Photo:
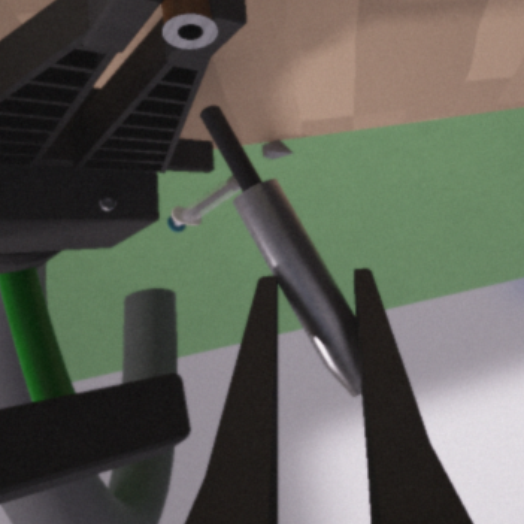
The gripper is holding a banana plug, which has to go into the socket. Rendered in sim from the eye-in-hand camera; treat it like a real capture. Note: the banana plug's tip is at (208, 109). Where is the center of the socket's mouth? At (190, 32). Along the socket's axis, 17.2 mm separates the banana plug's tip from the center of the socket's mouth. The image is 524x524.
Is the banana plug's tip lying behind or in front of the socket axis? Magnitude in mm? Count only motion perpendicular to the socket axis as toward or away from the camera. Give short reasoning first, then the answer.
Leading end at (208, 109), socket at (190, 32)
Gap along the axis ≈ 17.2 mm
Pushed straight in, it lands at (194, 38)
Its miss has a component of 6.9 px away from the viewer
Scale that way ≈ 3.43 px/mm
Offset = 6.9 / 3.43 = 2.0 mm
So: behind, 2.0 mm
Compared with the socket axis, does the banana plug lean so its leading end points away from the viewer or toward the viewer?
toward
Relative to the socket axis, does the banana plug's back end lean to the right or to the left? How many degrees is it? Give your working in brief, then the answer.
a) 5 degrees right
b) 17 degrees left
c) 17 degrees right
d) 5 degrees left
Leading end at (208, 109)
50 mm back along its center line: (341, 343)
If it were straight, that would be at (261, 379)
The difference has a component of 90.7 px to the right
At about 6.32 px/mm, that's 90.7 / 6.32 = 14.4 mm
Its back end leans asin(14.4 / 50) = 17° that way, so its leading end points to the left
So: c
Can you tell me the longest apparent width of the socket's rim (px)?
26 px
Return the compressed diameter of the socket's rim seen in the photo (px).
16 px
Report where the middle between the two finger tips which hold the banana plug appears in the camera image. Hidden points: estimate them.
(316, 278)
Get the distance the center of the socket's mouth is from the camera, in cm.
12.1 cm
